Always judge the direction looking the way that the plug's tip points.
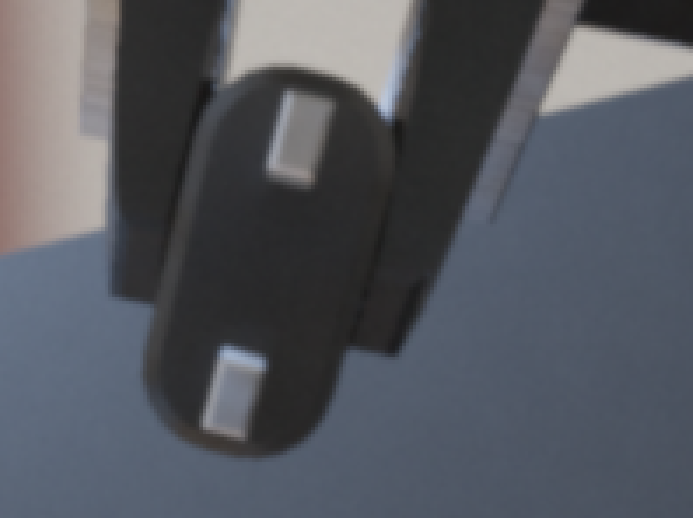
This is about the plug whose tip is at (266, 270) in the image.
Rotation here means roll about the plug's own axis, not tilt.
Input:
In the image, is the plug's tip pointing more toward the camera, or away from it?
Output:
toward
